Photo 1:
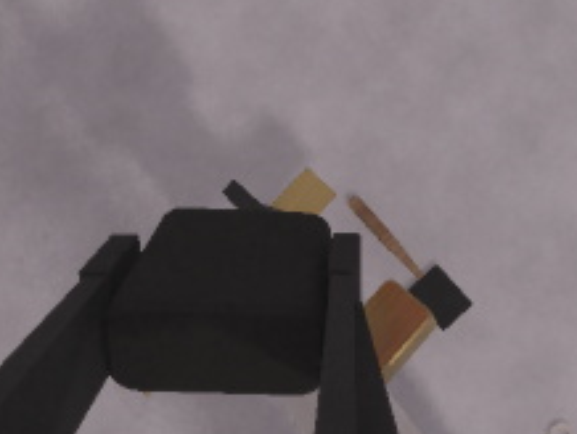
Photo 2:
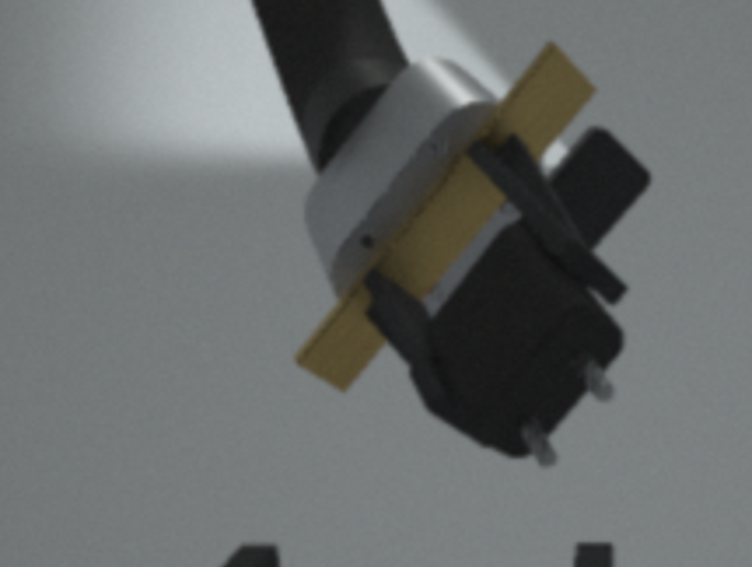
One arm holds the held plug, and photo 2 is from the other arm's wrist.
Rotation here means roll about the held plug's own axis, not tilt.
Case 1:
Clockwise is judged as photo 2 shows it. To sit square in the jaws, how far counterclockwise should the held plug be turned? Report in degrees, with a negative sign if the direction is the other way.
-4
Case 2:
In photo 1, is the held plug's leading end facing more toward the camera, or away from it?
Away
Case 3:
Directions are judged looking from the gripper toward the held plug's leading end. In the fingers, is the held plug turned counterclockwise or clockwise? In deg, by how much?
4° clockwise
